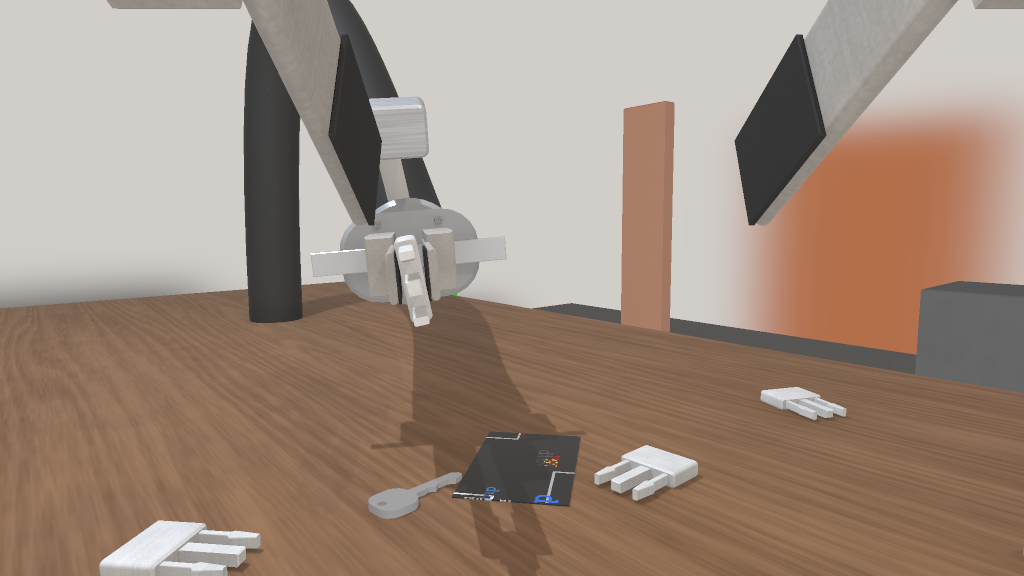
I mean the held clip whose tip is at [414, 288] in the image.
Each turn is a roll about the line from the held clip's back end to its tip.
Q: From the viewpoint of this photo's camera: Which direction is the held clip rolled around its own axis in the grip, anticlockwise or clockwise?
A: anticlockwise
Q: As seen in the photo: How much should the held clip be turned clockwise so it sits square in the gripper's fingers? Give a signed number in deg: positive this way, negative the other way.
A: 6.8
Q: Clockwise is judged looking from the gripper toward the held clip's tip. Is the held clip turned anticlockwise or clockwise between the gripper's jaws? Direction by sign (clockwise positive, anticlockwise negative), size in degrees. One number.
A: 6.8
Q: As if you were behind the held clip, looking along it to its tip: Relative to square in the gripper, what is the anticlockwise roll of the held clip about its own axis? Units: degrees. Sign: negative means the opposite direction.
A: -6.8
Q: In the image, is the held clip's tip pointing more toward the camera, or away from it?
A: toward
